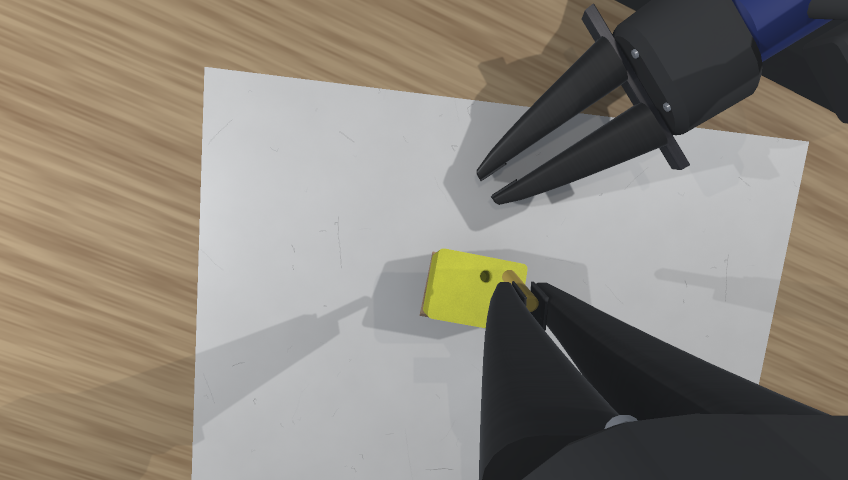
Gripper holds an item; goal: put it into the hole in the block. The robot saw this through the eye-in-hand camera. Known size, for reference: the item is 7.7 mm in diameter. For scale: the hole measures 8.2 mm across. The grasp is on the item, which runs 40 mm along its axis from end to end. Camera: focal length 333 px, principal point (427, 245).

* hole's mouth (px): (486, 276)
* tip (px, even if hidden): (508, 276)
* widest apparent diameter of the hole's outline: 12 px
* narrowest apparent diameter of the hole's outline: 12 px
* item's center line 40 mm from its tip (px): (530, 304)
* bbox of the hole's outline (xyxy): [480, 270, 492, 282]
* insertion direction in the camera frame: [-0.10, 0.11, 0.99]
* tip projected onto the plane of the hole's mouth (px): (487, 277)
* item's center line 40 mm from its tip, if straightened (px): (540, 274)

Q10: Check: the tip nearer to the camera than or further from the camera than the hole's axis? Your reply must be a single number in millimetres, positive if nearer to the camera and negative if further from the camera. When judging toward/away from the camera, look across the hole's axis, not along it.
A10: -0.5

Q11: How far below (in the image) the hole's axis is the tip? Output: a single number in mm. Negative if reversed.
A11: 0.5

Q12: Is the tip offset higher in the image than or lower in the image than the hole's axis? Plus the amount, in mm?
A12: lower, 0.5 mm

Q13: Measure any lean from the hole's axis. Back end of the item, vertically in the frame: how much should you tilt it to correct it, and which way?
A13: 18°, up

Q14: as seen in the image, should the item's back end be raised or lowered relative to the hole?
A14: it should be raised.

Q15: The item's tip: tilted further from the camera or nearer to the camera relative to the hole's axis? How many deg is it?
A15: further, 7 deg

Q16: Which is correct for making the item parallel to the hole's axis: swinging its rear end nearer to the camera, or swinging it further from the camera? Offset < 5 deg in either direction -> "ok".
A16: further
